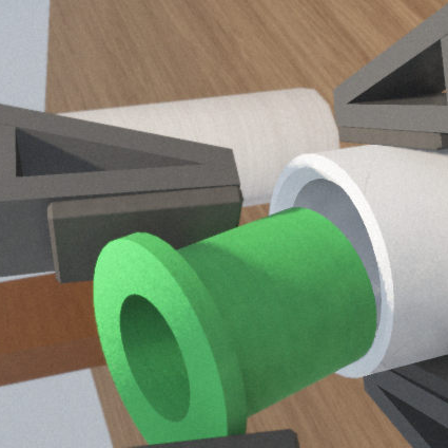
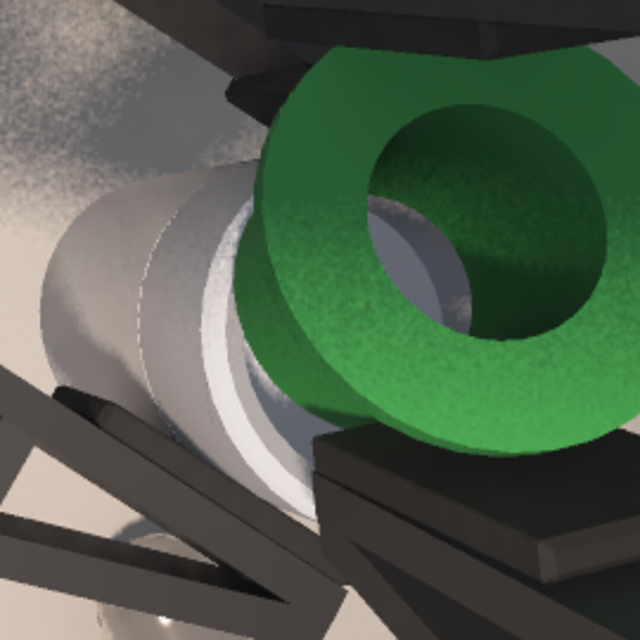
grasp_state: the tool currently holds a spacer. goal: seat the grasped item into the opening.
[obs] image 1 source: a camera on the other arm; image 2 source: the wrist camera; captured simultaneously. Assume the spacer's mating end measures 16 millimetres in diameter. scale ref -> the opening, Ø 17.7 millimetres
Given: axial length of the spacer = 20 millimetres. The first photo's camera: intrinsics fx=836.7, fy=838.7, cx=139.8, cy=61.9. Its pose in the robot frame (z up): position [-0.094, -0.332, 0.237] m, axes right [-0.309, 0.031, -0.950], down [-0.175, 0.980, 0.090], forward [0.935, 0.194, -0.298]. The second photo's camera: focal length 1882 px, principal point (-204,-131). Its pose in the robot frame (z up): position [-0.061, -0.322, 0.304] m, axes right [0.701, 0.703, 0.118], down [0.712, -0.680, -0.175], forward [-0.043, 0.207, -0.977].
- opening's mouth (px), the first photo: (321,263)
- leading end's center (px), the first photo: (316,284)
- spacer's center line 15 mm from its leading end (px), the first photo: (196,337)
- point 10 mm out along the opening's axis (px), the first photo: (237,280)
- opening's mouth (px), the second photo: (395,337)
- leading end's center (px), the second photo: (371,293)
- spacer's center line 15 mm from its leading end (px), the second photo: (454,239)
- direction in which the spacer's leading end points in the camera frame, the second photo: [0.00, 0.39, 0.92]
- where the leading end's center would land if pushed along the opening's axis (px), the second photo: (354,292)
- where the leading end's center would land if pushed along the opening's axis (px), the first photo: (340,279)

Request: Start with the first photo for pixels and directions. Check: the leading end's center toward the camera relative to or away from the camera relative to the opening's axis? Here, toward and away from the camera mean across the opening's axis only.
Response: toward

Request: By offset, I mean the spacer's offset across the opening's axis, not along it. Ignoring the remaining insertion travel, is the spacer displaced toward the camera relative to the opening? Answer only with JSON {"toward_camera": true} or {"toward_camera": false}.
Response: {"toward_camera": true}

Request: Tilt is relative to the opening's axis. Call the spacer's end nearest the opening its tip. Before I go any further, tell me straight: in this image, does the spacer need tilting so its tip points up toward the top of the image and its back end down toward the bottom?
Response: No

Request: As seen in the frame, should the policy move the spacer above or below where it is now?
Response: Above

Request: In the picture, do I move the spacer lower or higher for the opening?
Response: Move it higher in the picture.

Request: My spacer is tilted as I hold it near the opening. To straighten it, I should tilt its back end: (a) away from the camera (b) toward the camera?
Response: a

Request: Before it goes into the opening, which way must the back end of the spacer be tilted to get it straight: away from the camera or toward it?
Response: The back end must be tilted 7.3° away from the camera.

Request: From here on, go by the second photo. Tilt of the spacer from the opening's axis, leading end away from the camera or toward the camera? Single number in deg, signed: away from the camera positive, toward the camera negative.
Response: 5.2
